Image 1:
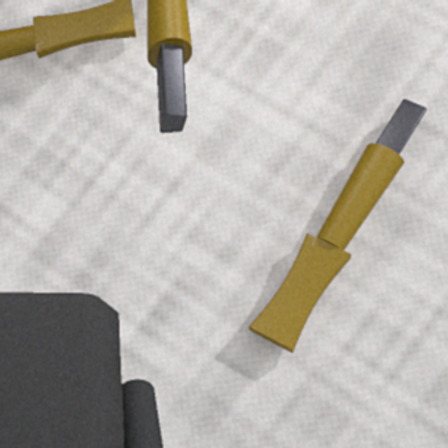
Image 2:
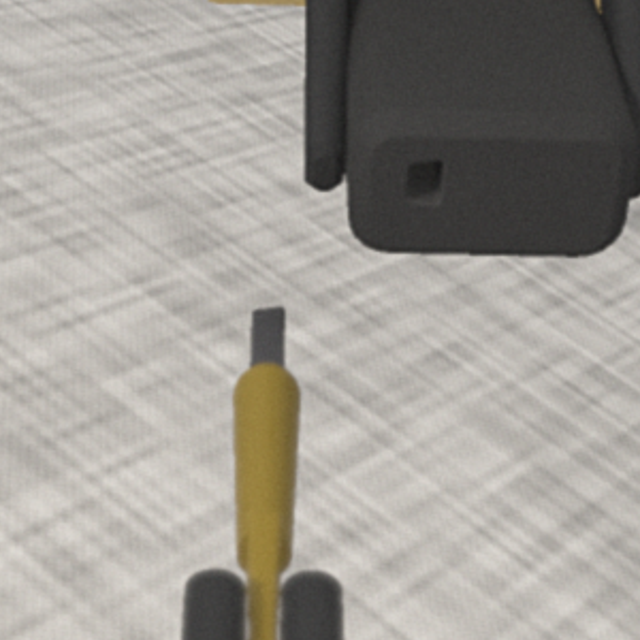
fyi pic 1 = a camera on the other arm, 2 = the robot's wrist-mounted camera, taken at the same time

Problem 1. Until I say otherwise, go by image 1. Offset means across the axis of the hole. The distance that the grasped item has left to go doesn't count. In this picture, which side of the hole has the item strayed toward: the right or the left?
It has strayed toward the right.
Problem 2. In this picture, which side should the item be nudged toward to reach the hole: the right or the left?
It should be nudged toward the left.
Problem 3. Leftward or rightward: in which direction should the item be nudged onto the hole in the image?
Leftward
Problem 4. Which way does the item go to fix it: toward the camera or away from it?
Toward the camera, 1.9 mm.
